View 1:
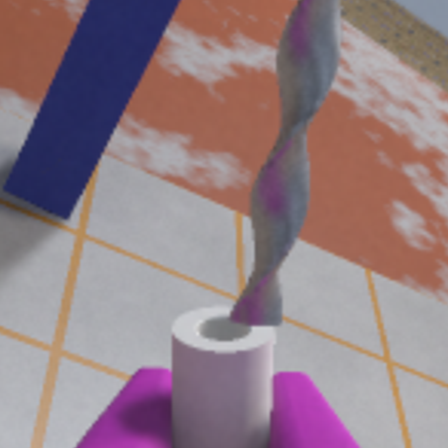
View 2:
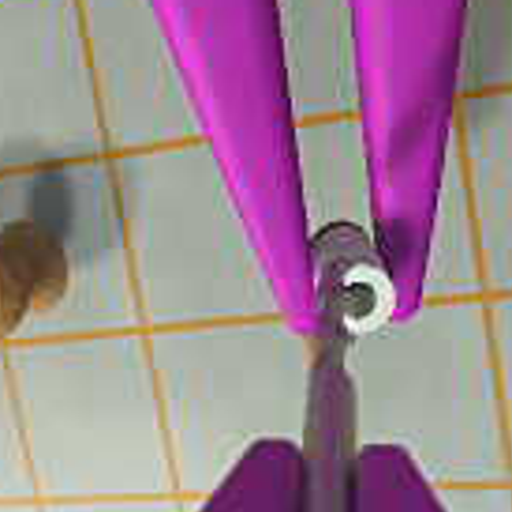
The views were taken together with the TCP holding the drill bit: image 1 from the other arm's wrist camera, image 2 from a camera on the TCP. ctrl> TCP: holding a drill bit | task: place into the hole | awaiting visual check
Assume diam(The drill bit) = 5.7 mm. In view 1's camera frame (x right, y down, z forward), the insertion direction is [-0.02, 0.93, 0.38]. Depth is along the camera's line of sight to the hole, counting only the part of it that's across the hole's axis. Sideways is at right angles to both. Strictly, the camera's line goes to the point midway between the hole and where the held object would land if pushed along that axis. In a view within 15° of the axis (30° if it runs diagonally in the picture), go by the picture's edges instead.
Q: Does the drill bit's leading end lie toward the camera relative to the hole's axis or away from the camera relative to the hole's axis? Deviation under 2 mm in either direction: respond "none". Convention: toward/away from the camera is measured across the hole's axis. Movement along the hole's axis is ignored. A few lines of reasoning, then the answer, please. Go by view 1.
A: View 1: leading end at (255, 320), hole at (223, 328)
View 2: leading end at (336, 267), hole at (359, 300)
Let g be the gap along the axis, d the offset away from view 1's camera, and s the offset to the right in view 1
s ≈ 3.3 mm
In view 1 it looks 0.9 mm out along the axis: 0.9 g + 0.44 d - 0.01 s = 0.9
In view 2 it looks -5.7 mm out along the axis: 0.39 g + 0.89 d - 0.23 s = -5.7
Solving: g = 4.8 mm, d = -7.6 mm
Final answer: Toward
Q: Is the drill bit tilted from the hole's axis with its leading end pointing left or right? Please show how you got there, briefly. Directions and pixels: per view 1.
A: Leading end at (255, 320)
30 mm back along its center line: (314, 22)
If it were straight, that would be at (266, 17)
The difference has a component of 47.8 px right
At about 11.32 px/mm, that's 47.8 / 11.32 = 4.2 mm
Its rear end leans asin(4.2 / 30) = 8° that way, so its leading end points left
Final answer: Left
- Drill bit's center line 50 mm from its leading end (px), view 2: (330, 420)
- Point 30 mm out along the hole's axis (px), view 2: (392, 383)
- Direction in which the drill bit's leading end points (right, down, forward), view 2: [0.03, -0.36, 0.93]
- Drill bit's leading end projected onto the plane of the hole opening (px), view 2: (332, 257)
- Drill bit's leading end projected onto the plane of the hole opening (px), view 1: (253, 361)
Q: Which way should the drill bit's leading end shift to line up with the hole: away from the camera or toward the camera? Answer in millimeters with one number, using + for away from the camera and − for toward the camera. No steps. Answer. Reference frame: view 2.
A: 8.1
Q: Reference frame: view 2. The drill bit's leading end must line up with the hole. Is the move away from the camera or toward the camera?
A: Away
